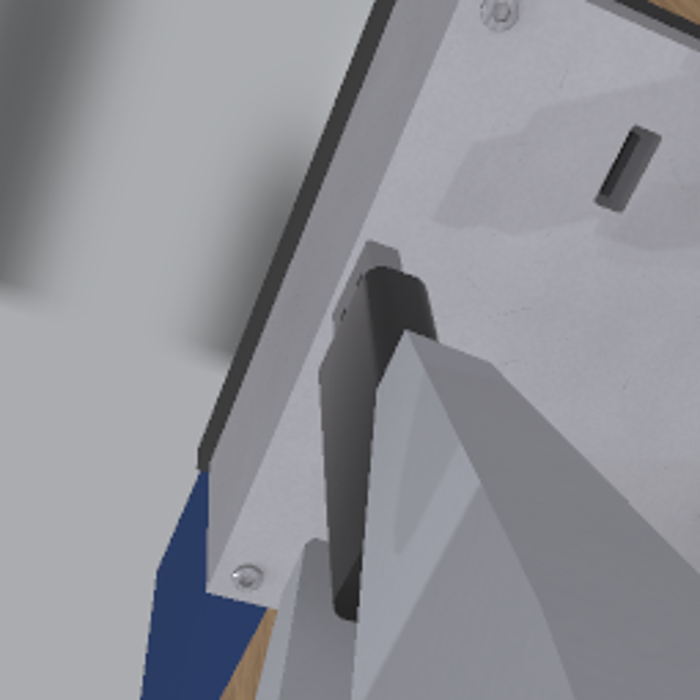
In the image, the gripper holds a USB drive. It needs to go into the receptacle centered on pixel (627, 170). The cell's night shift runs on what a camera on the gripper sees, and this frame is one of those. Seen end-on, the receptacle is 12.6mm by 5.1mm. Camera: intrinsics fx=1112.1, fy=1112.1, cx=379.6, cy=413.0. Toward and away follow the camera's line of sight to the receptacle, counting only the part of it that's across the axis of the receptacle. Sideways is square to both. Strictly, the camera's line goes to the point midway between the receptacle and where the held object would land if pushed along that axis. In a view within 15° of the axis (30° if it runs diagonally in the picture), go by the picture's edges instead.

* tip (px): [364, 282]
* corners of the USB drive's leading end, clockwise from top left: [367, 237], [399, 249], [362, 325], [331, 314]
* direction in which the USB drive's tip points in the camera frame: [-0.08, -0.59, 0.81]
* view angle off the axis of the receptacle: 26°

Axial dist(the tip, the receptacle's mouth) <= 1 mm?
no
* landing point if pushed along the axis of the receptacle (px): [349, 225]
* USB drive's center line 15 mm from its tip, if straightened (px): [378, 333]

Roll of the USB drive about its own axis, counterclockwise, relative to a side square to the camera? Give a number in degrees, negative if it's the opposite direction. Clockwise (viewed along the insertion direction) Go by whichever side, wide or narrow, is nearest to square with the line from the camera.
-30

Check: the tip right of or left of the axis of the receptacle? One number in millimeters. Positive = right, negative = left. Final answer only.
-38.2

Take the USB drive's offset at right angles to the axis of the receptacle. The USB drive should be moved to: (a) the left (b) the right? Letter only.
b

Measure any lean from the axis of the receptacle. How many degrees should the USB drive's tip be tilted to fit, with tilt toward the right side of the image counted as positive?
-5°

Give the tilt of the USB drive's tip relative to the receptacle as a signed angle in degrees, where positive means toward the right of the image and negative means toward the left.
+5°

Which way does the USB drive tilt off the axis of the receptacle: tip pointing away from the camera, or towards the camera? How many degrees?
towards, 4°

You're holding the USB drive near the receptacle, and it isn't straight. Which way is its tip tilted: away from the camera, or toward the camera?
toward
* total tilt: 6°
